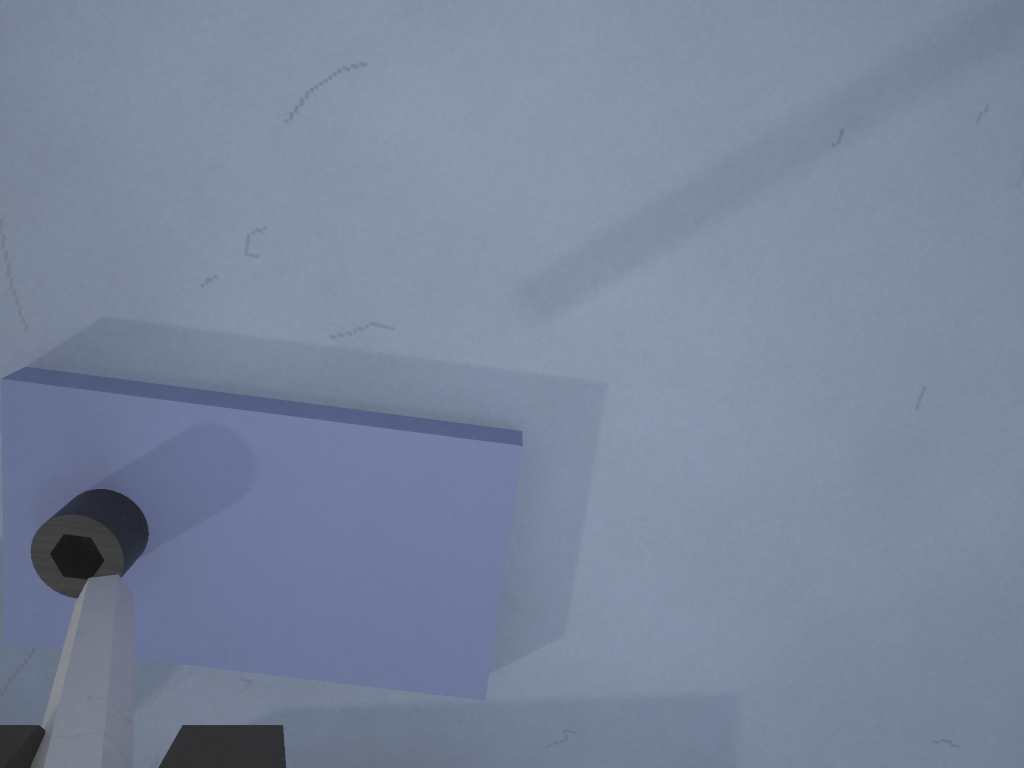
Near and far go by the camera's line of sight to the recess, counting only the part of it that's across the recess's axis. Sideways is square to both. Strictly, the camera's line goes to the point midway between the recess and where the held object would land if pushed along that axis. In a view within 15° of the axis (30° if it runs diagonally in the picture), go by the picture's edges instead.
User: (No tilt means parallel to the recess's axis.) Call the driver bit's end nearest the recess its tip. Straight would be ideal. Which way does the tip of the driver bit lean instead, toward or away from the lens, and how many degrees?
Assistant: Away from the lens, 26°
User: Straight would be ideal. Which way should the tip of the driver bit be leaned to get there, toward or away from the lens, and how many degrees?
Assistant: Toward the lens, 26°
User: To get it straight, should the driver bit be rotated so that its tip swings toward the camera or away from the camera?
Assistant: Toward the camera
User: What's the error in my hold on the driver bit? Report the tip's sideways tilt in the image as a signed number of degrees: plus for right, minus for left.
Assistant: -6°
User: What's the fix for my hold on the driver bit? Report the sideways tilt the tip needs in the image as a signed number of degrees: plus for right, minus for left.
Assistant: 6°
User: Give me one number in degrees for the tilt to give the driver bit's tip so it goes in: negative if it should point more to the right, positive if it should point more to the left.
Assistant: -6°
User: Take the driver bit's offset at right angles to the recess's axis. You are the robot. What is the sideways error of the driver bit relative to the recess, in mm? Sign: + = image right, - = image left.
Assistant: +5.7 mm
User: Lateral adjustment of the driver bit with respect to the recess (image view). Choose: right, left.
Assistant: Left
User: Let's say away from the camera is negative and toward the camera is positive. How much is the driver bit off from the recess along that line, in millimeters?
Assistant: +6.0 mm
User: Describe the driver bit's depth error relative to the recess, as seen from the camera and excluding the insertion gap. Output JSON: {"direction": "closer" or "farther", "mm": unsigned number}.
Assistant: {"direction": "closer", "mm": 6.0}
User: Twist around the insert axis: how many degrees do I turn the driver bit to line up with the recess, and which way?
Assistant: 8°, clockwise
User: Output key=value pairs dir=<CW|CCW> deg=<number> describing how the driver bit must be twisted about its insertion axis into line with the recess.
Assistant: dir=CW deg=8
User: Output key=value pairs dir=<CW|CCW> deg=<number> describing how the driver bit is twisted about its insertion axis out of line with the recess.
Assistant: dir=CCW deg=8
